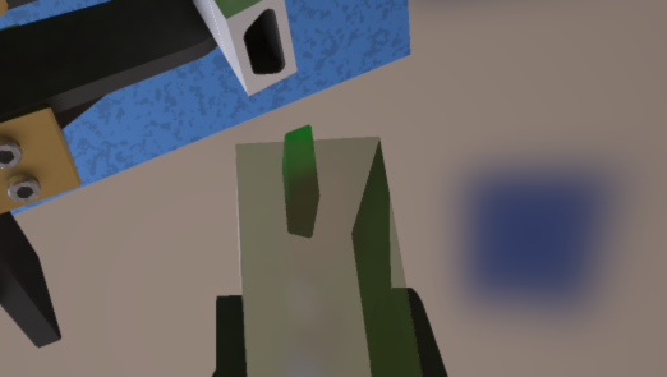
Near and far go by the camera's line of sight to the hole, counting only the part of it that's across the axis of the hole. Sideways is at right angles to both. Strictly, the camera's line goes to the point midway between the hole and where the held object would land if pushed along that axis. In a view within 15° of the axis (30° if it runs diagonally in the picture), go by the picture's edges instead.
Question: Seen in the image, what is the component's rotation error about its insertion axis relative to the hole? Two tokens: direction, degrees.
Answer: clockwise 12

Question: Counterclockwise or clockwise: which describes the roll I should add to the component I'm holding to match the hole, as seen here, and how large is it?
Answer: Counterclockwise, 12°.

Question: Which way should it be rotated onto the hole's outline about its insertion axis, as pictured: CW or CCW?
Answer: CCW

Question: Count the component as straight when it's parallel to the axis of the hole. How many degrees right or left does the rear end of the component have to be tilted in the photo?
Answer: 19° right.

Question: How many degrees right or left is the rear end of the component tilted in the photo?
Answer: 19° left.

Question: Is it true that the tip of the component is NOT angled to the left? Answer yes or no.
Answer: yes

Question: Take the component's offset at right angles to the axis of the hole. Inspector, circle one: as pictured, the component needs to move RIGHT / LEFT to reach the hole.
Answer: Right
